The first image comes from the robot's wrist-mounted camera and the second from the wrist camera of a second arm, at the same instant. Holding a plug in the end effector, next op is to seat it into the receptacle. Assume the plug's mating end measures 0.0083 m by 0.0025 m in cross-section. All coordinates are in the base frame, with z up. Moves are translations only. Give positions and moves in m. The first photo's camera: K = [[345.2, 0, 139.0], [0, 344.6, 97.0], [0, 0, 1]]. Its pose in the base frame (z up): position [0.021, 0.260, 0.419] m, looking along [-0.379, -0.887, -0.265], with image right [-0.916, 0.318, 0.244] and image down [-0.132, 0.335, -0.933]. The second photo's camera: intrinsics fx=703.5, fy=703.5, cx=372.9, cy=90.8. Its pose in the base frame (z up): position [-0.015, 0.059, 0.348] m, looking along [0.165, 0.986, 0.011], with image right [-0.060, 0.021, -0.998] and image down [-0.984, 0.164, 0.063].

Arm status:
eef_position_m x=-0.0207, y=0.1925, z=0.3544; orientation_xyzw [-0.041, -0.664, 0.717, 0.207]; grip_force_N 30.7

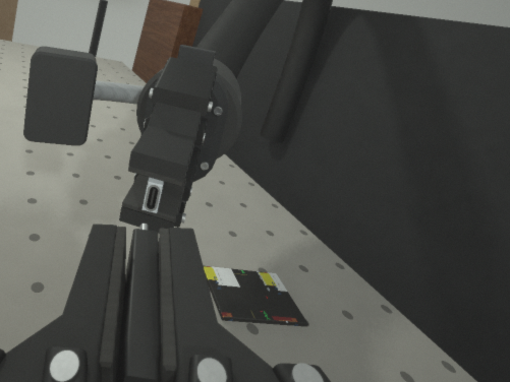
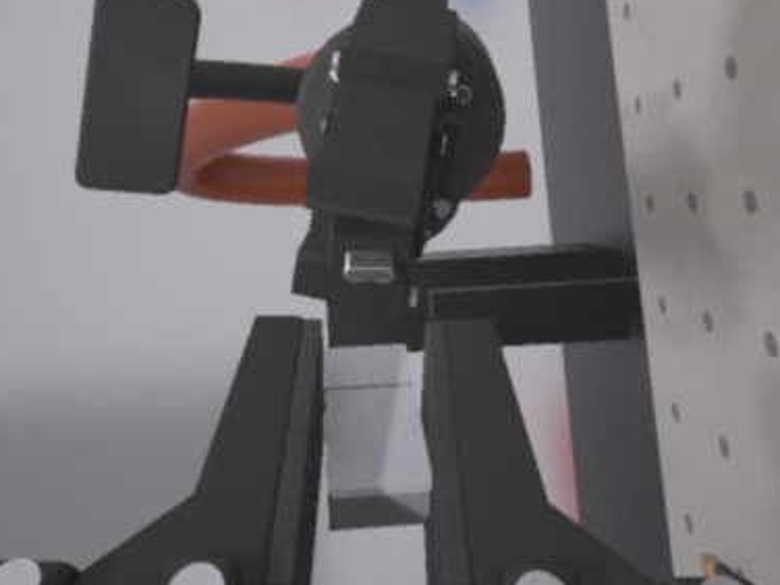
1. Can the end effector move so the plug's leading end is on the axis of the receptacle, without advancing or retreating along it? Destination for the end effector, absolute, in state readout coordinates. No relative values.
x=-0.0212, y=0.1925, z=0.3568
